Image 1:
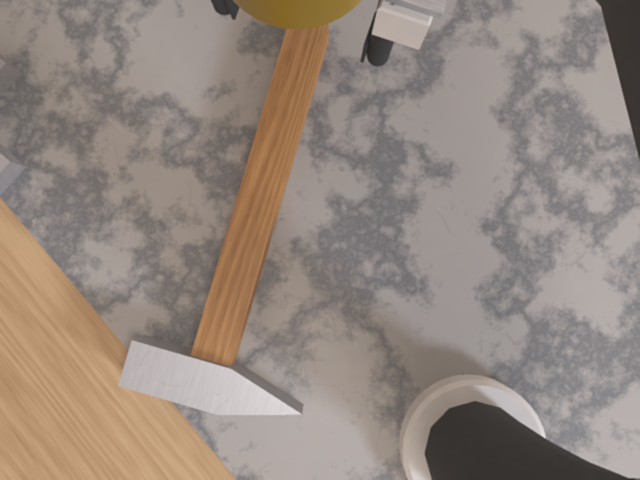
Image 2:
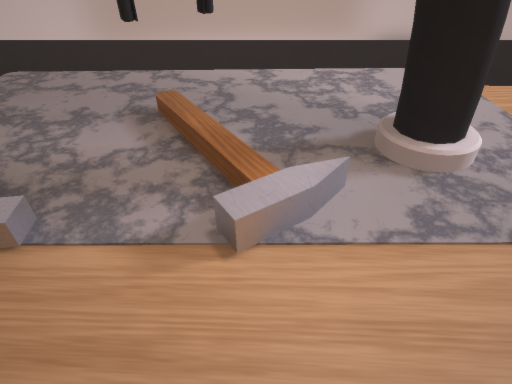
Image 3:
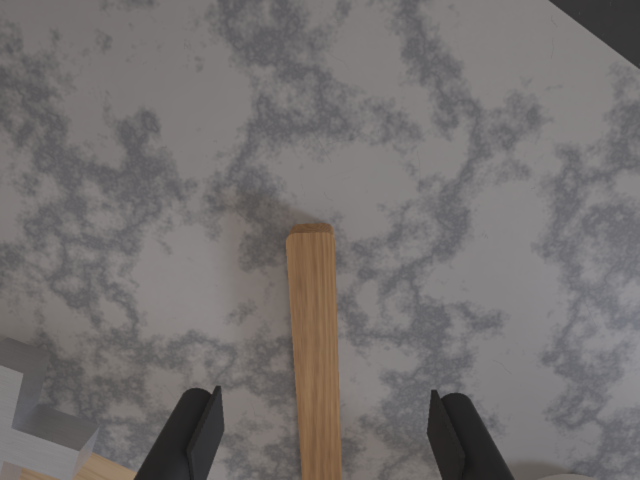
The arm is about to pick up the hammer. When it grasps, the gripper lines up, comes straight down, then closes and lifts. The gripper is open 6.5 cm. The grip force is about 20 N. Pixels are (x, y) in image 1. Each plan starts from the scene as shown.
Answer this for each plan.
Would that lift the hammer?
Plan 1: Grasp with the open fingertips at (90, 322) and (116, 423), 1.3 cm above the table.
No.
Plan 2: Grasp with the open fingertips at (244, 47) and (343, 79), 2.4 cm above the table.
No.
